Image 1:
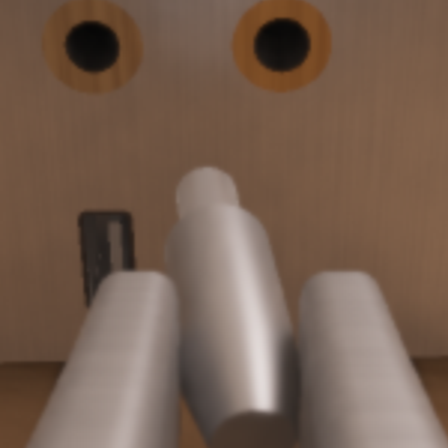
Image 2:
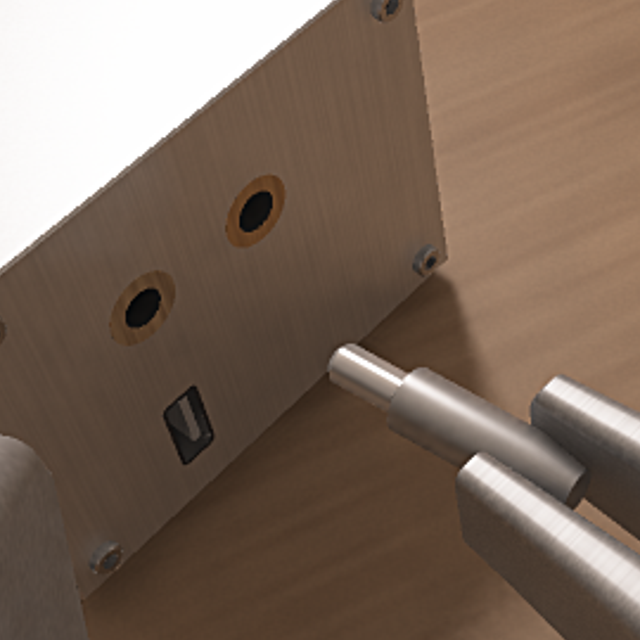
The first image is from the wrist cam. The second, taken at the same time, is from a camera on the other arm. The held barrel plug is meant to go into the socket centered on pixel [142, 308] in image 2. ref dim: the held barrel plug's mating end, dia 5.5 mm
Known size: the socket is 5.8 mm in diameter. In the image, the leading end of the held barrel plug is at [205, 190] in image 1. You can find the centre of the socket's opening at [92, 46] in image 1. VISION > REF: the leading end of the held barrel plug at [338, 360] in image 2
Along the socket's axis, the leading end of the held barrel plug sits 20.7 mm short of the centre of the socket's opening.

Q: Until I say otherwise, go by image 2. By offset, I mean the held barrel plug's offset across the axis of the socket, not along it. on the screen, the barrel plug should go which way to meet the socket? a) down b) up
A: a
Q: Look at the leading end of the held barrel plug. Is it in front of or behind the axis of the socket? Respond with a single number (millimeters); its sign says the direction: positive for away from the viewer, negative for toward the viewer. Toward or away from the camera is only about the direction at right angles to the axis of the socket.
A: 10
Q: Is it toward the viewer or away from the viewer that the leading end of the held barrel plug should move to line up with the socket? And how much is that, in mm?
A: toward, 10 mm
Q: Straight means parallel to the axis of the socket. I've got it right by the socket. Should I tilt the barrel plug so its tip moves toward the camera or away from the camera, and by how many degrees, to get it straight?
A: Tip away from the camera, 2°
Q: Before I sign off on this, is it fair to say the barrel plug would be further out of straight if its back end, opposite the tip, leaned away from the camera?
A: Yes
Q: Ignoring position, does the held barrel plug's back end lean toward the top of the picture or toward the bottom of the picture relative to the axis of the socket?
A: up
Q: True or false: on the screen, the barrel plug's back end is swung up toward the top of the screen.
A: True
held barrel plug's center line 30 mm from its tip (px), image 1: [243, 388]
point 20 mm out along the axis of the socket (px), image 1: [73, 128]
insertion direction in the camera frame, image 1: [-0.02, -0.55, 0.83]
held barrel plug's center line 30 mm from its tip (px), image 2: [536, 469]
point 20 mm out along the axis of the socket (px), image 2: [259, 390]
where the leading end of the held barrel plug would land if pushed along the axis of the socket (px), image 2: [220, 280]
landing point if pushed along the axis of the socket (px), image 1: [205, 99]
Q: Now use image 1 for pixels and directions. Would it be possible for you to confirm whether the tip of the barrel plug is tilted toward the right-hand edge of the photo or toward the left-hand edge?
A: It is tilted toward the left-hand edge.
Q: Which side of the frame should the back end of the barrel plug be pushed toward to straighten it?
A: Left
